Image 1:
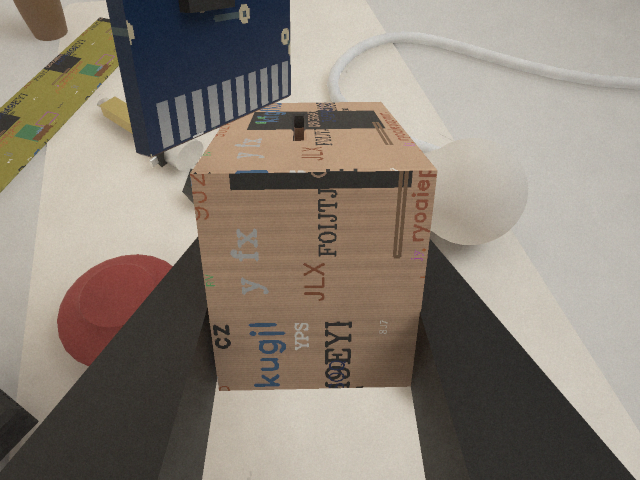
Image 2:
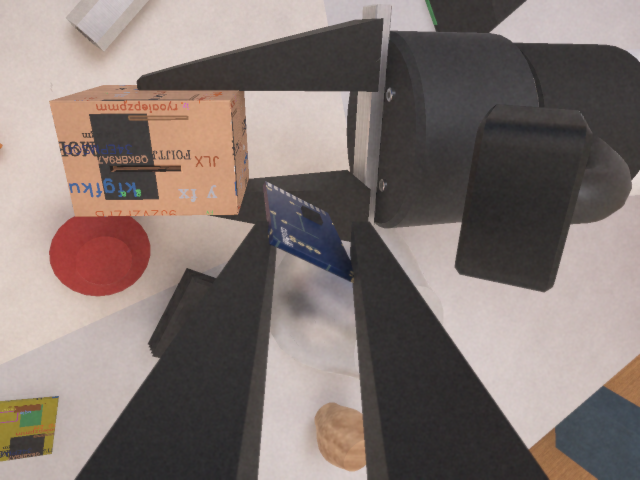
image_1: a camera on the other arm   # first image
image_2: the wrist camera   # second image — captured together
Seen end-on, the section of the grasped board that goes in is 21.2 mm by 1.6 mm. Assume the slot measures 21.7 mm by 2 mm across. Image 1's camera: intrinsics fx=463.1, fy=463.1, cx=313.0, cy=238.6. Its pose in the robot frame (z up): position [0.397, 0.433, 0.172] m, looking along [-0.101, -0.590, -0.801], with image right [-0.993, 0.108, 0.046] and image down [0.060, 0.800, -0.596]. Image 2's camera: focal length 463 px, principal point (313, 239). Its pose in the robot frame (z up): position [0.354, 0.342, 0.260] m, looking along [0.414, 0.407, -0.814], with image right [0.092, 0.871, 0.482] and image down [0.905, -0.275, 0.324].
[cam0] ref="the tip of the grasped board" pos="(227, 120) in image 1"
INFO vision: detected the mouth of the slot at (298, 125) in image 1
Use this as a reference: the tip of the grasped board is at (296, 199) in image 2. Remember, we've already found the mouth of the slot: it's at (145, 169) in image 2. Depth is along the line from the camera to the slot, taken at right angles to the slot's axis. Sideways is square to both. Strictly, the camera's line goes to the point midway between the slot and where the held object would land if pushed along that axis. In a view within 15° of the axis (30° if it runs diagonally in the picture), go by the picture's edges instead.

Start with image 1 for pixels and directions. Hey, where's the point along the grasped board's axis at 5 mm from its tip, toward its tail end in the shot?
(222, 66)
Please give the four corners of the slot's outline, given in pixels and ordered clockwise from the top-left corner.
(294, 114), (303, 114), (304, 140), (292, 140)
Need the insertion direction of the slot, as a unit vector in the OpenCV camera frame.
[0.01, 0.89, 0.45]
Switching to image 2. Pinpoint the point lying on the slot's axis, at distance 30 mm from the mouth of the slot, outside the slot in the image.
(110, 202)
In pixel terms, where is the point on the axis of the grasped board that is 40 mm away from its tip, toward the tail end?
(314, 257)
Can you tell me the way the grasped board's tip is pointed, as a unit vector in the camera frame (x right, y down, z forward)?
[-0.13, -0.39, 0.91]
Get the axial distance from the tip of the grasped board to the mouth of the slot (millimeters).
11.3 mm
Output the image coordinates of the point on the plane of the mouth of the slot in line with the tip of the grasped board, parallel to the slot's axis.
(295, 187)
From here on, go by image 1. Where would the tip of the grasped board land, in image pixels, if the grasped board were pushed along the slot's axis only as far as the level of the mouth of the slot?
(236, 226)
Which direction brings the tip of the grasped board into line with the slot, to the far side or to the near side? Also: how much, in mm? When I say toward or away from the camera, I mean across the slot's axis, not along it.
far side, 45.9 mm
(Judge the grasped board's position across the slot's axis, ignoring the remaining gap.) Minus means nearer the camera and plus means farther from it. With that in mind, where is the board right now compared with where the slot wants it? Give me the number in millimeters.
-45.9 mm
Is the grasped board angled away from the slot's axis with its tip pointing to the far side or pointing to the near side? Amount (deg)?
far side, 5 deg
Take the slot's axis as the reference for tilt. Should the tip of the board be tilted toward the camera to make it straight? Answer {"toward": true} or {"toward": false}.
{"toward": true}
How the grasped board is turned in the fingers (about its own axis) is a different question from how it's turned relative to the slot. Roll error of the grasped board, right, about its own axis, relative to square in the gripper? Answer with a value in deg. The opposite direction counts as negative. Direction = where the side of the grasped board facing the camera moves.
-30
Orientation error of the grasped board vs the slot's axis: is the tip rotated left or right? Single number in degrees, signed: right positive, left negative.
-1
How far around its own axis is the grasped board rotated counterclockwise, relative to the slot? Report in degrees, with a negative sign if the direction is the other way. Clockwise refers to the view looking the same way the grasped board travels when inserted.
-30
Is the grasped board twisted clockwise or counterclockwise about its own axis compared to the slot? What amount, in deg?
clockwise, 30 deg
